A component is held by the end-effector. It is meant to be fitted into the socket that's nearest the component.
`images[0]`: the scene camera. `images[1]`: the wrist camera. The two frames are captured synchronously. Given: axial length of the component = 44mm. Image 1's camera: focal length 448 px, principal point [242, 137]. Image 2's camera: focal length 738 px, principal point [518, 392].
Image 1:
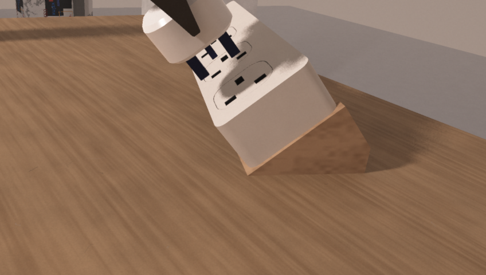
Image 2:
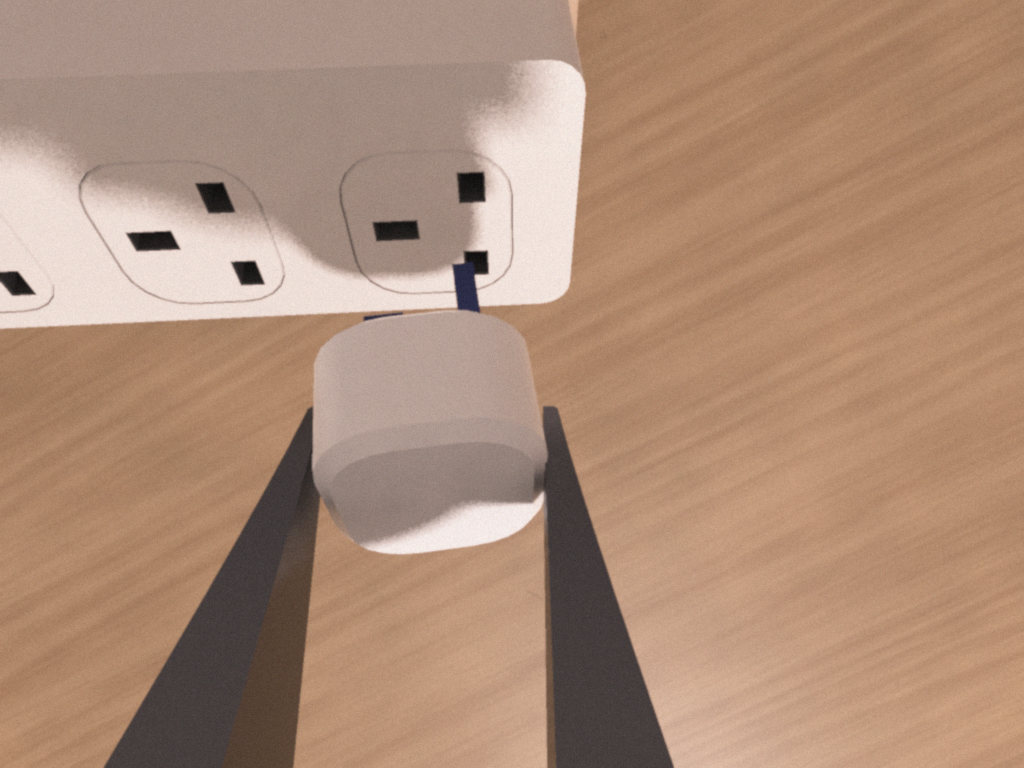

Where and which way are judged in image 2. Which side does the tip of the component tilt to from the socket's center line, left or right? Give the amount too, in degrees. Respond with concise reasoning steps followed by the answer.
Tip at [420, 314]
30 mm back along its center line: [432, 438]
If it were straight, that would be at [418, 439]
The difference has a component of 13.5 px right
At about 5.47 px/mm, that's 13.5 / 5.47 = 2.5 mm
Its rear end leans asin(2.5 / 30) = 5° that way, so its tip points left
So: 5° left
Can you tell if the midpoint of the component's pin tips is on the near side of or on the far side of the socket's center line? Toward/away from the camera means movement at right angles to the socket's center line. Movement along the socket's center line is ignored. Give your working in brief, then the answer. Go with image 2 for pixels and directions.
Image 2: tip at [420, 314], socket at [430, 229]
Image 1: tip at [216, 60], socket at [241, 84]
Let g be the gap along the axis, d the offset away from image 2's camera, and s the offset to the right in image 2
s ≈ -1.9 mm
In image 2 it looks 17.3 mm out along the axis: 0.68 g + 0.73 d + 0.01 s = 17.3
In image 1 it looks -3.6 mm across the axis (right is positive): -0.99 d - 0.13 s = -3.6
Solving: g = 21.3 mm, d = 3.9 mm
So: Far side
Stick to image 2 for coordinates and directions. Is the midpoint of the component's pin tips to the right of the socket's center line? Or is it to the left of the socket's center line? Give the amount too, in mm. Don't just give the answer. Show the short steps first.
Tip at [420, 314], socket at [430, 229]
Gap along the axis ≈ 21.3 mm
Pushed straight in, it lands at [422, 242]
Its miss has a component of 8.7 px left
Scale that way ≈ 4.56 px/mm
Offset = 8.7 / 4.56 = 1.9 mm
So: 1.9 mm left
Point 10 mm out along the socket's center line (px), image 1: [232, 72]
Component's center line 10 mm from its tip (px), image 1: [207, 47]
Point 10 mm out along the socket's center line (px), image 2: [430, 262]
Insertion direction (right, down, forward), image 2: [-0.06, -0.82, 0.56]
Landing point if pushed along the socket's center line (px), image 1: [236, 86]
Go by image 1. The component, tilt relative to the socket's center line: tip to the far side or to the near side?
Far side
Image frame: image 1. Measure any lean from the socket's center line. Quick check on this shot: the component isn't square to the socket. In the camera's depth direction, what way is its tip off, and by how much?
Away from the camera, 5°
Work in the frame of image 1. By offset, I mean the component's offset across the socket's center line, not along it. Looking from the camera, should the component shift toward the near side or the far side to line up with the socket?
Near side
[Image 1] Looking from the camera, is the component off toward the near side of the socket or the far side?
Far side
